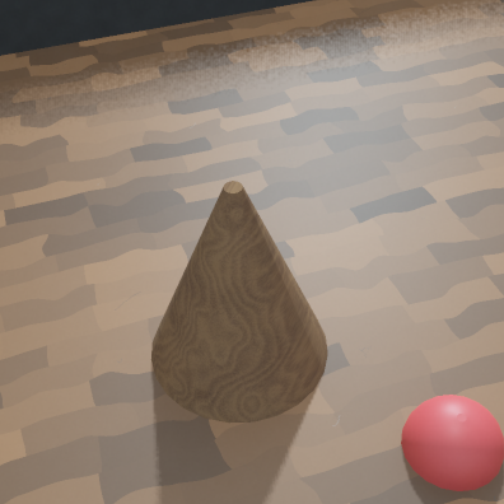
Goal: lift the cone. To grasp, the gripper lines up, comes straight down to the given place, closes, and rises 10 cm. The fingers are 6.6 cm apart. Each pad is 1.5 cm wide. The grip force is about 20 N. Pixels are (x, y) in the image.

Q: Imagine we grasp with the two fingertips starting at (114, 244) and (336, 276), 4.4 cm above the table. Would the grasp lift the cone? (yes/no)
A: yes
